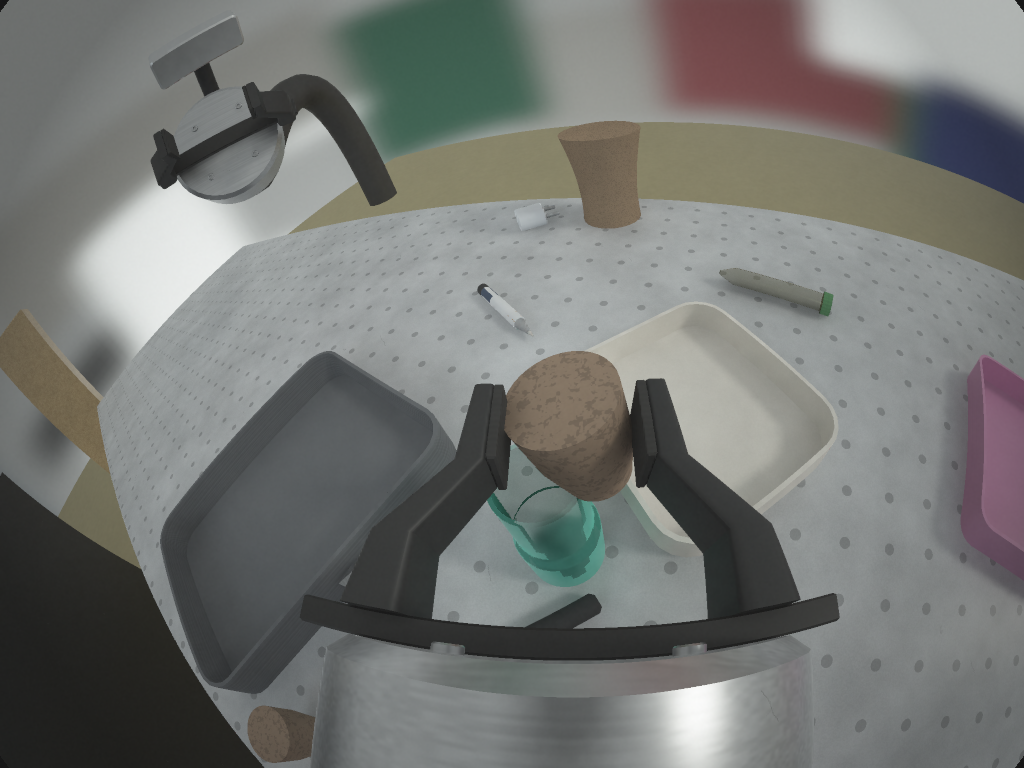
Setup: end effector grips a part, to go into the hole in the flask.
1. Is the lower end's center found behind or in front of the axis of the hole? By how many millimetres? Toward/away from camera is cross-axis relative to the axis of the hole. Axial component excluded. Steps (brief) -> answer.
Lower end at (597, 469), hole at (533, 480)
Gap along the axis ≈ 3.3 mm
Pushed straight in, it lands at (598, 474)
Its miss has a component of 14.5 px toward the viewer
Scale that way ≈ 2.83 px/mm
Offset = 14.5 / 2.83 = 5.1 mm
Final answer: in front, 5.1 mm
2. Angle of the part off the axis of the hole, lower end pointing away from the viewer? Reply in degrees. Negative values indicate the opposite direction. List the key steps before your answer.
Lower end at (597, 469)
30 mm back along its center line: (565, 408)
If it were straight, that would be at (587, 409)
The difference has a component of 8.5 px away from the viewer
At about 3.32 px/mm, that's 8.5 / 3.32 = 2.6 mm
Its top leans asin(2.6 / 30) = 5° that way, so its lower end points toward the viewer
Final answer: -5
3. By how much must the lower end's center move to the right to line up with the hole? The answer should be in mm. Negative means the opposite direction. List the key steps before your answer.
Lower end at (597, 469), hole at (533, 480)
Gap along the axis ≈ 3.3 mm
Pushed straight in, it lands at (598, 474)
Its miss has a component of 63.8 px to the right
Scale that way ≈ 3.26 px/mm
Offset = 63.8 / 3.26 = 19.6 mm
Final answer: -19.6
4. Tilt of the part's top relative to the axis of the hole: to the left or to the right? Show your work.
Lower end at (597, 469)
30 mm back along its center line: (565, 408)
If it were straight, that would be at (587, 409)
The difference has a component of 20.3 px to the left
At about 4.18 px/mm, that's 20.3 / 4.18 = 4.9 mm
Its top leans asin(4.9 / 30) = 9° that way, so its lower end points to the right
Final answer: left
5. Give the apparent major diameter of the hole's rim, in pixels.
91 px
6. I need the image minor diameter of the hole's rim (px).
78 px
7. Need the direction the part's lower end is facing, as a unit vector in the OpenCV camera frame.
[0.42, 0.65, 0.64]
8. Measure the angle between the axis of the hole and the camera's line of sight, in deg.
30°
